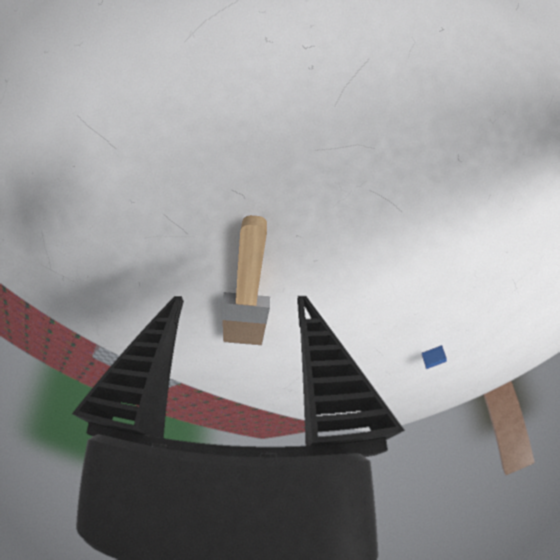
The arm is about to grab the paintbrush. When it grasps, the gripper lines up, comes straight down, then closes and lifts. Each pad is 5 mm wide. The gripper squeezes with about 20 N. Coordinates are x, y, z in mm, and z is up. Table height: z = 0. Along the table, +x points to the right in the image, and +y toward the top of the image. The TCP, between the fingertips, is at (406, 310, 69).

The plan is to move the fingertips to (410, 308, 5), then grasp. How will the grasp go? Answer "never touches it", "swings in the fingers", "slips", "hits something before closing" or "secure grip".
secure grip

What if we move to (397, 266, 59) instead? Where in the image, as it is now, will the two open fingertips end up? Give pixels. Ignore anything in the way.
(190, 327) and (278, 328)

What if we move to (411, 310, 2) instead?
(211, 225) and (297, 224)

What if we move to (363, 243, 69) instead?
(155, 353) and (232, 357)

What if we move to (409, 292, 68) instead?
(196, 316) and (300, 316)
